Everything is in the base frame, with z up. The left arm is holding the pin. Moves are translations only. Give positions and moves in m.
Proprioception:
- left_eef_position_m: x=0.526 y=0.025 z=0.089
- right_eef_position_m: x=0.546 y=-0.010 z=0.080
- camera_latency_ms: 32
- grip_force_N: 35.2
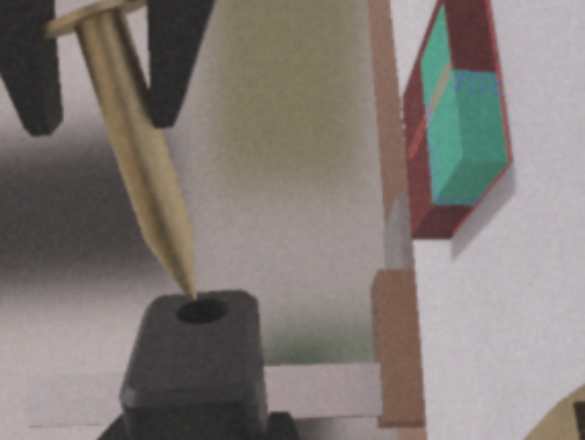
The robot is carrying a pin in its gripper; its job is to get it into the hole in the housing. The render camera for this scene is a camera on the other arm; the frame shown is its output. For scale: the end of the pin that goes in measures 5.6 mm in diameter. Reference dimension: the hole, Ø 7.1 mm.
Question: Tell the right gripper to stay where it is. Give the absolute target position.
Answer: x=0.546 y=-0.010 z=0.080
